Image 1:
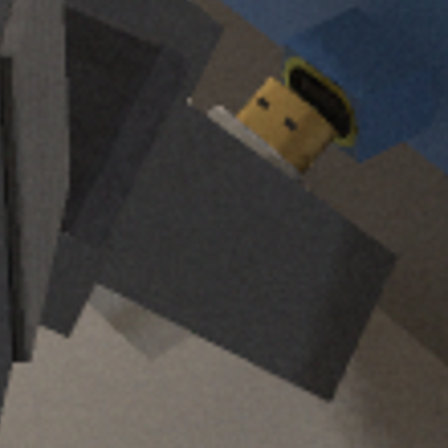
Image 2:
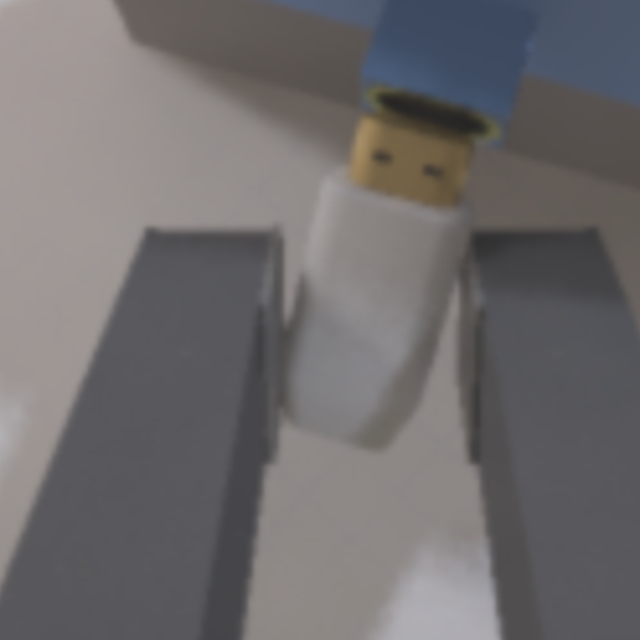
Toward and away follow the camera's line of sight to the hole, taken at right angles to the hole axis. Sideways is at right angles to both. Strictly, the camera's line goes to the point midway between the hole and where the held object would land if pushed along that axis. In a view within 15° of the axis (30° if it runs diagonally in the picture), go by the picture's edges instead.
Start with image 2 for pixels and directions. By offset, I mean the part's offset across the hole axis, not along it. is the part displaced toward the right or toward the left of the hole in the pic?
toward the left
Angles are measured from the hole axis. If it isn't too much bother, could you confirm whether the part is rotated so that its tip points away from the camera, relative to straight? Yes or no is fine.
No
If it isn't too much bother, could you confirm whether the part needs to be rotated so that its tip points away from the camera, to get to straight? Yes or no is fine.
Yes
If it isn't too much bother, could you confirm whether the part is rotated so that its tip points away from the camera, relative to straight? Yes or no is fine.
No
